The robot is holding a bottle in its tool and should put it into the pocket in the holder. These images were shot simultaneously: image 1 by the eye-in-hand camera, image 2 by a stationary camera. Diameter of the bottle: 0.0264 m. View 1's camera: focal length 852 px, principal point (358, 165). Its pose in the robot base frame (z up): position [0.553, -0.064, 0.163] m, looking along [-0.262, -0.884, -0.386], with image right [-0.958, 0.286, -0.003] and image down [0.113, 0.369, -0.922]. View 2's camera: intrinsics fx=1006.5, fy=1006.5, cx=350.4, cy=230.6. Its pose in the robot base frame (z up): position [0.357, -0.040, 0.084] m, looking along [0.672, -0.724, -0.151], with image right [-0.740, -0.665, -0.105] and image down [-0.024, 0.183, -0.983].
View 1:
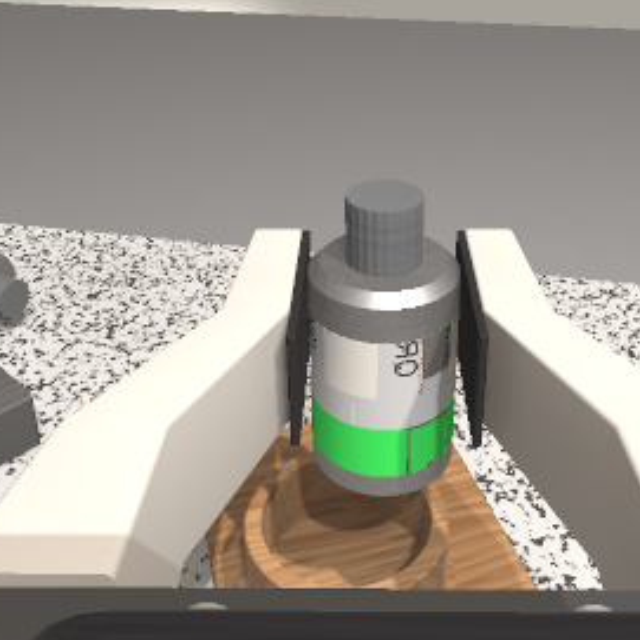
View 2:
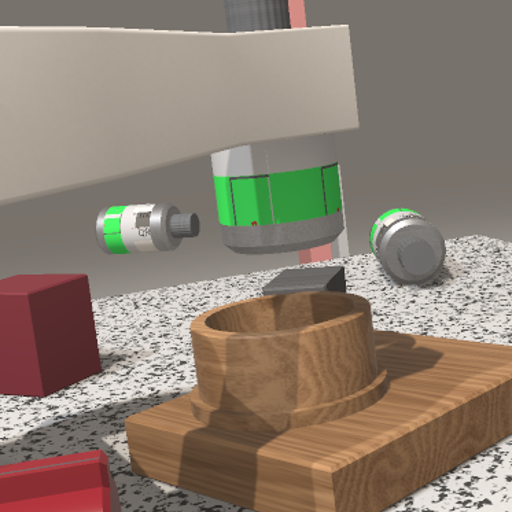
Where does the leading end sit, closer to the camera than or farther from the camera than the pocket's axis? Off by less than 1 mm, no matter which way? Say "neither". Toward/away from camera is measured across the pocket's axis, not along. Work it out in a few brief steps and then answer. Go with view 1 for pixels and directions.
View 1: leading end at (382, 452), pocket at (346, 515)
View 2: leading end at (284, 243), pocket at (280, 312)
Let g be the gap along the axis, d the offset away from view 1's camera, and s the offset to the right in view 1
s ≈ 7.0 mm
In view 1 it looks 11.0 mm out along the axis: 0.71 g + 0.71 d - 0.02 s = 11.0
In view 2 it looks 2.6 mm across the axis (right is positive): 0.9 d + 0.43 s = 2.6
Solving: g = 16.1 mm, d = -0.5 mm
Final answer: neither
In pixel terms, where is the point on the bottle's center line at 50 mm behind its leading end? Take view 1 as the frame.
(384, 218)
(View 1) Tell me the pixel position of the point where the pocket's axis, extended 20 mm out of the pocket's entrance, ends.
(345, 435)
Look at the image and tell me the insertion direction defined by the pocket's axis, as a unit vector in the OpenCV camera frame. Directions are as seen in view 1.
[0.00, 0.92, 0.39]
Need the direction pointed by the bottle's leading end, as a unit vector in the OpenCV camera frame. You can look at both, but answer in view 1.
[0.00, 0.92, 0.39]
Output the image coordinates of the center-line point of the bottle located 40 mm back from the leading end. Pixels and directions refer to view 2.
(262, 56)
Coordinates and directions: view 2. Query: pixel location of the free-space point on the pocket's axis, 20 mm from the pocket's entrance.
(269, 224)
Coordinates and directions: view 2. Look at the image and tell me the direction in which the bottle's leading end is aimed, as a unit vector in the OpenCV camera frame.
[0.11, 0.98, 0.15]
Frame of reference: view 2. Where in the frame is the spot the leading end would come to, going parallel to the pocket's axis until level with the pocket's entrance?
(293, 317)
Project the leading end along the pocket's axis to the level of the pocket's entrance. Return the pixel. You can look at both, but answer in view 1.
(381, 517)
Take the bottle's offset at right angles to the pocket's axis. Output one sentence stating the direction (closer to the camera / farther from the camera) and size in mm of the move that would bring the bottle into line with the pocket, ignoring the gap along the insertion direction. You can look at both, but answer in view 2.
Move it 6.5 mm farther from the camera.
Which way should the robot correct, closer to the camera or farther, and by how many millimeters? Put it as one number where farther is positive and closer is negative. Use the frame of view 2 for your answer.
+6.5 mm
